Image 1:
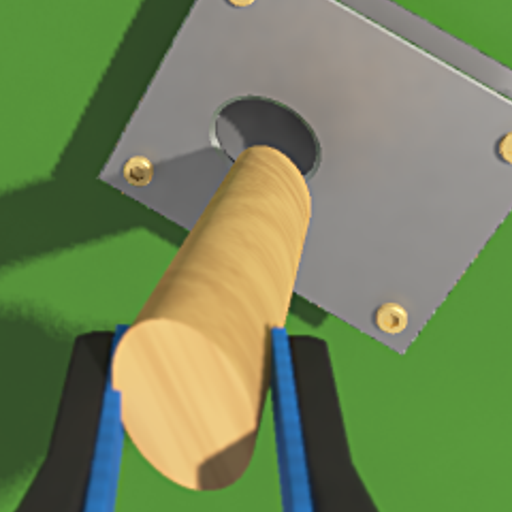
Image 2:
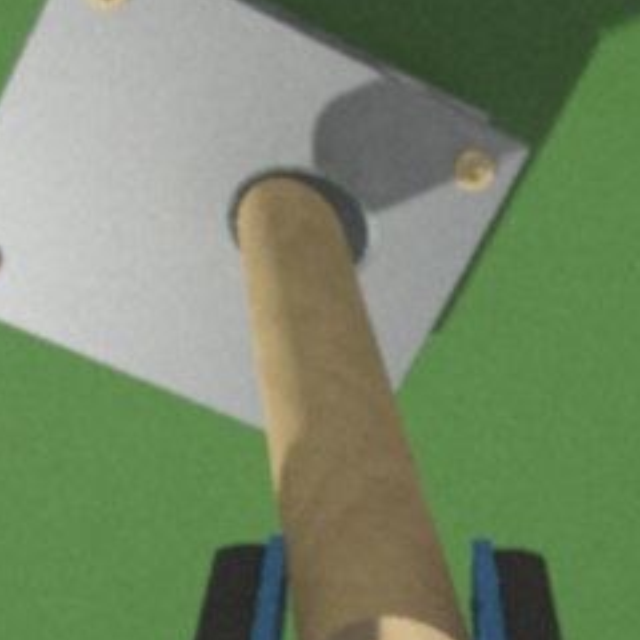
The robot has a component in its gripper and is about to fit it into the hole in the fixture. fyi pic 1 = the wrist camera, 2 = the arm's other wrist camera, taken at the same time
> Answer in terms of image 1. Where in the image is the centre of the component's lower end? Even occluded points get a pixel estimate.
x=271, y=193
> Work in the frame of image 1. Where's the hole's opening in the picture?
x=264, y=142
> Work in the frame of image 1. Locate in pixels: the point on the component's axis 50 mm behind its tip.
x=215, y=327
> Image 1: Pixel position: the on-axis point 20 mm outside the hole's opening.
x=247, y=195
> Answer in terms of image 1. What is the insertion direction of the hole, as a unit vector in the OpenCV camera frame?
[0.19, -0.29, 0.94]
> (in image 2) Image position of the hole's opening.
x=303, y=227
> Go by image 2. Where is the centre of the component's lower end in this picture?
x=292, y=237
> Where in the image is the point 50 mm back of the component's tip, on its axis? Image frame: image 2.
x=360, y=535
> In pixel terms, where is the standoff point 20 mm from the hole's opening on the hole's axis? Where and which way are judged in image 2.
x=324, y=280
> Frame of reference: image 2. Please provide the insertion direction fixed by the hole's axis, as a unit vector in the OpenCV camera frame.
[-0.16, -0.25, 0.95]
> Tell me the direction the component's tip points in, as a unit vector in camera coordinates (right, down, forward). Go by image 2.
[-0.15, -0.41, 0.90]
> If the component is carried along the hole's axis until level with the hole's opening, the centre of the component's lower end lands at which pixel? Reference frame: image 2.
x=281, y=206
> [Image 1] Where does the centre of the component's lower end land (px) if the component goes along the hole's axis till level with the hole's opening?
x=280, y=159
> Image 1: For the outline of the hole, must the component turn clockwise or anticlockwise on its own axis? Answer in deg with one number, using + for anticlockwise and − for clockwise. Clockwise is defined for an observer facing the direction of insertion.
33.5
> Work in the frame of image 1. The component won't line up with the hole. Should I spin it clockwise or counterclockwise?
Spin it 33.5° counterclockwise.
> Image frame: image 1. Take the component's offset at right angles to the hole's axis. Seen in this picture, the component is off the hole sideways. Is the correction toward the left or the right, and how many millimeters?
Toward the left, 3.2 mm
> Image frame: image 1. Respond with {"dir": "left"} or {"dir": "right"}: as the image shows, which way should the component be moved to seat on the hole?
{"dir": "left"}
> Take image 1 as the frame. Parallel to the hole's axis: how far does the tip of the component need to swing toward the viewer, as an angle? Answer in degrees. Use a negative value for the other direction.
9.3
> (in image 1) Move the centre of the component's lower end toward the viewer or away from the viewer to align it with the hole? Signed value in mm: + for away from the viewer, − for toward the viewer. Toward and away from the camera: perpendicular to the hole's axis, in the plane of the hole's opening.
-2.0
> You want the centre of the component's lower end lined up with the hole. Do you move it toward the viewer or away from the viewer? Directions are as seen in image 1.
toward
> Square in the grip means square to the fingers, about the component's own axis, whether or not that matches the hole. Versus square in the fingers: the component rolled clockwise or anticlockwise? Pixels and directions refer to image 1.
anticlockwise
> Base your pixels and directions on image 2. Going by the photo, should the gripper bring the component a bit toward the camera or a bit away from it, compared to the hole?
A bit away from the camera, 3.5 mm.
